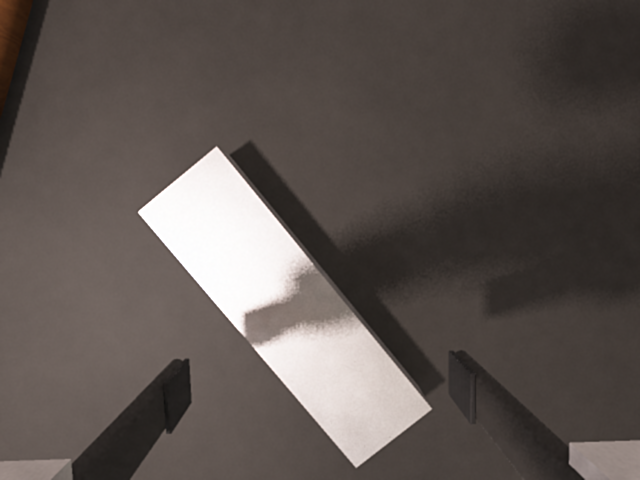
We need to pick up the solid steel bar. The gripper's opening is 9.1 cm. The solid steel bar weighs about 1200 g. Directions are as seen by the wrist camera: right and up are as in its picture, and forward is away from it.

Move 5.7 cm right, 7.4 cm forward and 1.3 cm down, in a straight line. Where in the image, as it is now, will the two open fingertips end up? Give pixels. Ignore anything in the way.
(340, 351) and (502, 346)

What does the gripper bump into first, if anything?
The solid steel bar
